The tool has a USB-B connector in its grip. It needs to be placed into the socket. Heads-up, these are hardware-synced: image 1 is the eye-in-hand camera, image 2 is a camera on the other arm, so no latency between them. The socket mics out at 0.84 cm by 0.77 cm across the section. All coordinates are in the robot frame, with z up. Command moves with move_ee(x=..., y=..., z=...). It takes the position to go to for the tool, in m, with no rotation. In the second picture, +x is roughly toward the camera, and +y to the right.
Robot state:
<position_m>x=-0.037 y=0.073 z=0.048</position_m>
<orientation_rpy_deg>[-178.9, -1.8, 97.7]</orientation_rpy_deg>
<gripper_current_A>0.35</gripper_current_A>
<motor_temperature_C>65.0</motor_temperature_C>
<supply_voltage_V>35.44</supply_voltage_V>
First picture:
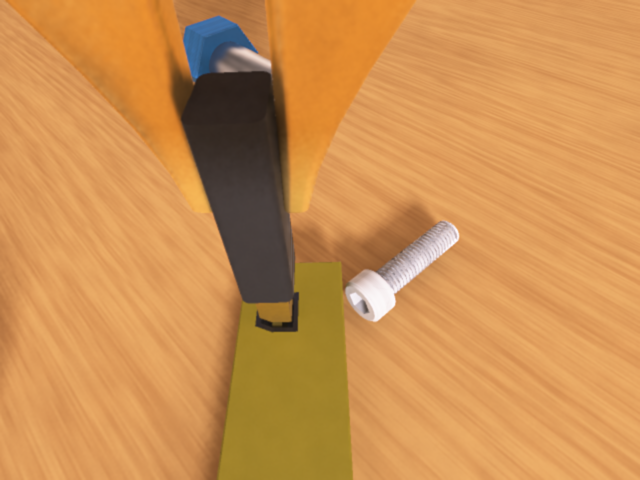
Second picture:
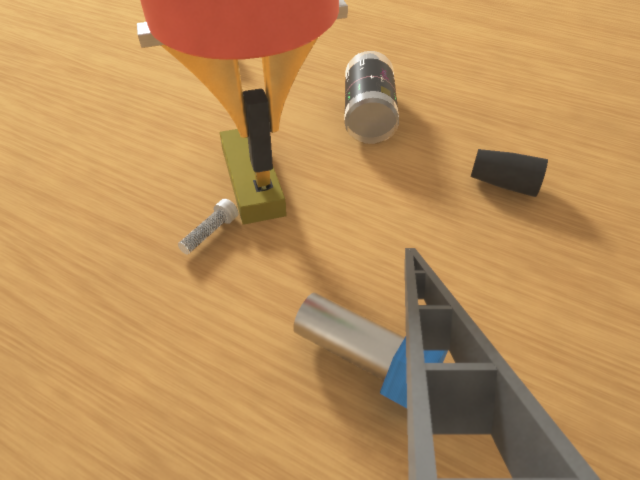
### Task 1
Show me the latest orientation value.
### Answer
[-178.9, -1.8, 97.7]
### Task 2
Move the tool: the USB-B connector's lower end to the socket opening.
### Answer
move_ee(x=-0.037, y=0.073, z=0.046)
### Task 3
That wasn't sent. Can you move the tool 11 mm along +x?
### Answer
move_ee(x=-0.026, y=0.073, z=0.048)
